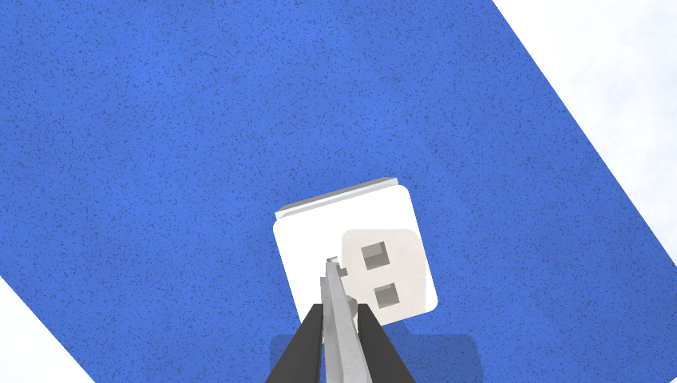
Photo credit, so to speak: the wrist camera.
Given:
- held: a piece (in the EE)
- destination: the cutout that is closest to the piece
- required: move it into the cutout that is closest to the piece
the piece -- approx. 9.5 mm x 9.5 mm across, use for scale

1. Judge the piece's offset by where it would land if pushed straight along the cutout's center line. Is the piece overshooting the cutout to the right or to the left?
left

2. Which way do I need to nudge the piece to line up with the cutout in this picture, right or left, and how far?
Right, 2 mm

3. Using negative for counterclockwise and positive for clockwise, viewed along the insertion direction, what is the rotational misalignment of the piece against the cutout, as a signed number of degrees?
+16°

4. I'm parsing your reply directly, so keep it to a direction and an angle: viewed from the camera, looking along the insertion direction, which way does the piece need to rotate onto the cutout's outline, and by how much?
counterclockwise 16°

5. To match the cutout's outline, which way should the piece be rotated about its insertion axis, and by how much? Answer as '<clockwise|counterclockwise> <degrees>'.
counterclockwise 16

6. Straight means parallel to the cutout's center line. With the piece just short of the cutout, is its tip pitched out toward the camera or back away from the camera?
Back away from the camera

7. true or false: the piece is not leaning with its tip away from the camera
false

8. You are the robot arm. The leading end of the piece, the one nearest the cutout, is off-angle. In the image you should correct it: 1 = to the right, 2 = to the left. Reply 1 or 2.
1
